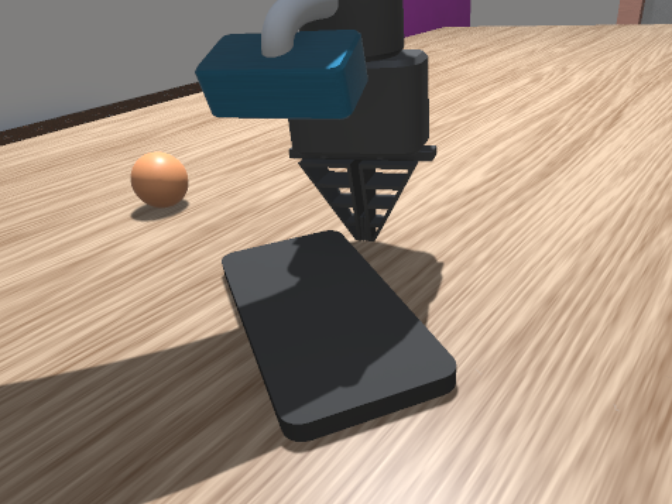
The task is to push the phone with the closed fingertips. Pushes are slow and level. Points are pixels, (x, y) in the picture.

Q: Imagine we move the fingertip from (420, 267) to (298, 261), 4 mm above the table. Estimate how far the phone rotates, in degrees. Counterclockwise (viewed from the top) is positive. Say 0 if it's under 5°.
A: 25
